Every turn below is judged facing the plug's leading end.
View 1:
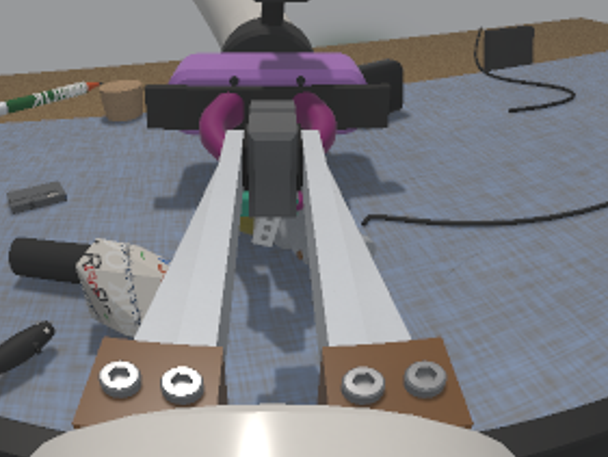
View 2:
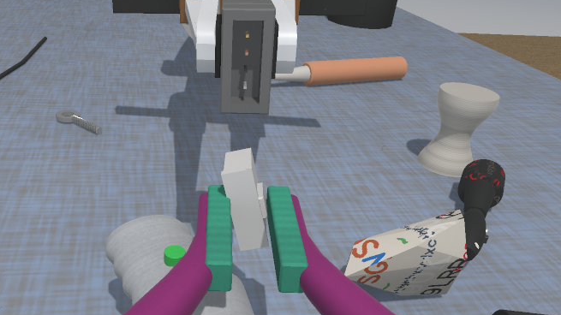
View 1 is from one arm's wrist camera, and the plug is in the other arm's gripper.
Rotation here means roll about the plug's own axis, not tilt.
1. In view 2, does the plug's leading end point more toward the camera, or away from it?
away
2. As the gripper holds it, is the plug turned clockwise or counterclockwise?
clockwise
